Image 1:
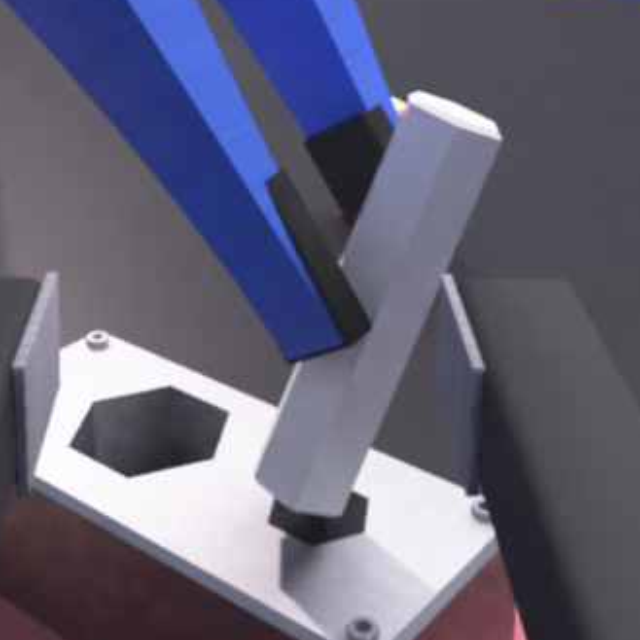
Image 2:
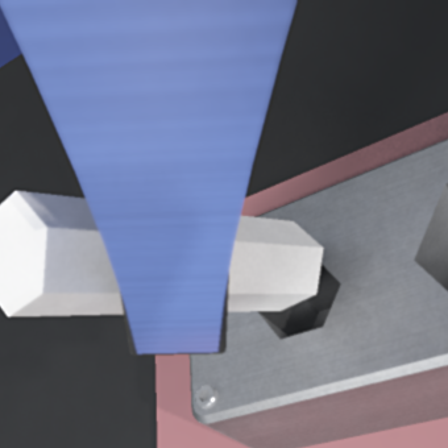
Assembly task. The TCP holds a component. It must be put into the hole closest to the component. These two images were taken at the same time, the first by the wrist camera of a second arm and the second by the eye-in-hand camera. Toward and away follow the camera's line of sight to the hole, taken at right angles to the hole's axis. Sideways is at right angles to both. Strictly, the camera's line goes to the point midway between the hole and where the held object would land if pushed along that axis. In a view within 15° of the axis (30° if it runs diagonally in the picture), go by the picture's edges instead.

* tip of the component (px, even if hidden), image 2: (290, 266)
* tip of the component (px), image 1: (296, 489)
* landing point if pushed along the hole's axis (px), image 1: (296, 519)
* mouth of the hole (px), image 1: (319, 510)
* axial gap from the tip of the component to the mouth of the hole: 5.9 mm
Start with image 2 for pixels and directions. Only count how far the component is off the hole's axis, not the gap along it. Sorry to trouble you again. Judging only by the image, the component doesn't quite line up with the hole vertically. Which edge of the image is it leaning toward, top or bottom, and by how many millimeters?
Top, 3.8 mm
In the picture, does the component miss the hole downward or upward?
It misses upward in the picture.
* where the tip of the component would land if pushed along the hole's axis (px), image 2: (302, 278)
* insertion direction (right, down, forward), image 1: [0.01, 0.98, 0.22]
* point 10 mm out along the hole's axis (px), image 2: (276, 279)
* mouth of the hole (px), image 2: (297, 298)
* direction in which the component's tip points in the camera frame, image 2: [0.74, -0.09, 0.67]
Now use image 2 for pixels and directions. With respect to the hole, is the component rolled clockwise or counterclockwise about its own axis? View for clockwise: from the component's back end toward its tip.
counterclockwise
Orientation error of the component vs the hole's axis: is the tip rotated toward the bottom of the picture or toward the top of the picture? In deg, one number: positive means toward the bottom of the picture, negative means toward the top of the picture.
-22
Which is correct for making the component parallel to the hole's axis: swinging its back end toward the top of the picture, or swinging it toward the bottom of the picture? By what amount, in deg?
up, 22°
